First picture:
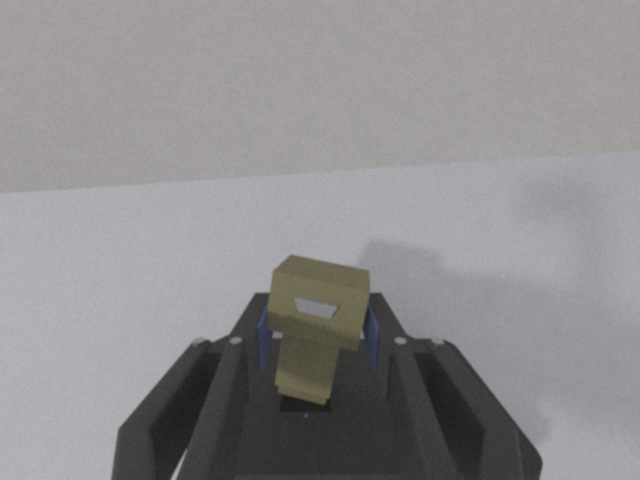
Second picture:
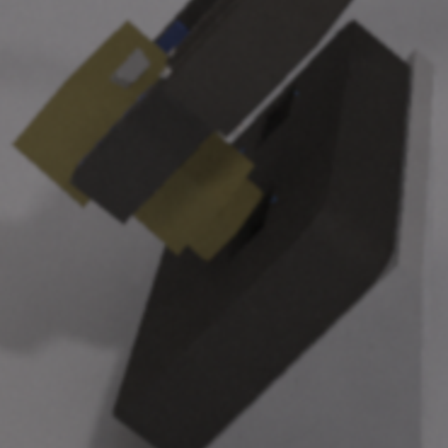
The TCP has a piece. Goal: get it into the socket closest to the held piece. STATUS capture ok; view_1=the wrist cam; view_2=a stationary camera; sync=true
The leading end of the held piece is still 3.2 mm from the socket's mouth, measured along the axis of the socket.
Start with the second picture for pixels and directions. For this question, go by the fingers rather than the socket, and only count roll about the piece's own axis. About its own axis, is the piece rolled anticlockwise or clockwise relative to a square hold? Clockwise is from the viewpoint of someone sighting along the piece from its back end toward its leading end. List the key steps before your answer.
Across its leading end, its midline runs from (222, 241) to (249, 213)
Square in the fingers, that would run from (221, 243) to (251, 211)
So it's rolled about 9° clockwise
=> Clockwise
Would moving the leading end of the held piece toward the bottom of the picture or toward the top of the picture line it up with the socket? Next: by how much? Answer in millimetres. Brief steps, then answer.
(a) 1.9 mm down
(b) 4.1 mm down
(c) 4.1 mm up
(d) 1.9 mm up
Leading end at (236, 227), socket at (250, 223)
Gap along the axis ≈ 3.2 mm
Pushed straight in, it lands at (243, 233)
Its miss has a component of 11.9 px toward the bottom of the picture
Scale that way ≈ 2.93 px/mm
Offset = 11.9 / 2.93 = 4.1 mm
=> c
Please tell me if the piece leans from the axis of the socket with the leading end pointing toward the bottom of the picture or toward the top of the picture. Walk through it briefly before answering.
Leading end at (236, 227)
50 mm back along its center line: (126, 130)
If it were straight, that would be at (122, 138)
The difference has a component of 8.2 px toward the top of the picture
At about 2.96 px/mm, that's 8.2 / 2.96 = 2.8 mm
Its back end leans asin(2.8 / 50) = 3° that way, so its leading end points toward the bottom of the picture
=> Down
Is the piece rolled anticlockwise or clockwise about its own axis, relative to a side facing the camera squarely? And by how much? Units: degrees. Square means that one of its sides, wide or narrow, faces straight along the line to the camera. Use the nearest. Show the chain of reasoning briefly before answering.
Across its leading end, its midline runs from (222, 241) to (249, 213)
Square to the camera, that would run from (220, 245) to (252, 209)
So it's rolled about 35° clockwise
=> Clockwise, 35 degrees
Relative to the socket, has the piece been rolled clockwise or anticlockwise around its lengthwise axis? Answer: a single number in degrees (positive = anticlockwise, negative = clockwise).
-9
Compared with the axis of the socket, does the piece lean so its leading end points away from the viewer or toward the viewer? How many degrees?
Toward, 9 degrees
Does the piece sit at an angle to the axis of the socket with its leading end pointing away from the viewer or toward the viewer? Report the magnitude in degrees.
Toward, 9 degrees
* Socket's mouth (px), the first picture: (306, 398)
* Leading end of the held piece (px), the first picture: (304, 389)
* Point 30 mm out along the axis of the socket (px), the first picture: (306, 353)
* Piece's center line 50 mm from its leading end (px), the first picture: (317, 313)
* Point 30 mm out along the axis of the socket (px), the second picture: (183, 170)
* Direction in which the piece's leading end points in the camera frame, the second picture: [0.75, 0.67, 0.04]
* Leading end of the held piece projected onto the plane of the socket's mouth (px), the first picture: (304, 393)
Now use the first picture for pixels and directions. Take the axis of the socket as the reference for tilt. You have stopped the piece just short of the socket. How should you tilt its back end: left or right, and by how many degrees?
Left, 9°
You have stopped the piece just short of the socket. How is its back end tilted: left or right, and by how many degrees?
Right, 9°
